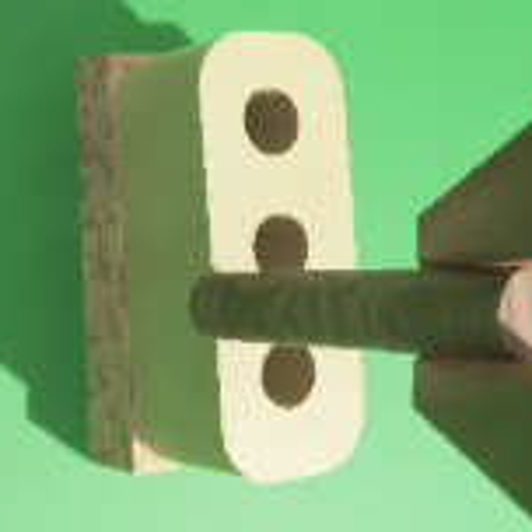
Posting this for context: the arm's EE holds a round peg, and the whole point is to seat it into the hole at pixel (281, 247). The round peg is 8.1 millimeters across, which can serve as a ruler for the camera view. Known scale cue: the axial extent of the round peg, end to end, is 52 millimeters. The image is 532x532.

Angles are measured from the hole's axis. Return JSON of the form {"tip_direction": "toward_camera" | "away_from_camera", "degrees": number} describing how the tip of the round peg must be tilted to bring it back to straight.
{"tip_direction": "toward_camera", "degrees": 3}
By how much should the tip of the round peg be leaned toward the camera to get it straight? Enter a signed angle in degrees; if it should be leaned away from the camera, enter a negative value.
3°
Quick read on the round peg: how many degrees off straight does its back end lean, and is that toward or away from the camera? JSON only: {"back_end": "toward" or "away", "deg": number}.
{"back_end": "toward", "deg": 3}
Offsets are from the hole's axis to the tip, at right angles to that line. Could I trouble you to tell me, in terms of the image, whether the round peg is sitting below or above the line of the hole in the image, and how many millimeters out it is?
Below, 6.8 mm
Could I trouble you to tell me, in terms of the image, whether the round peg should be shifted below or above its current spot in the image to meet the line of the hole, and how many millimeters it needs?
Above, 6.8 mm
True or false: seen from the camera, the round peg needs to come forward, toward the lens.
False
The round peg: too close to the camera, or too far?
Too close
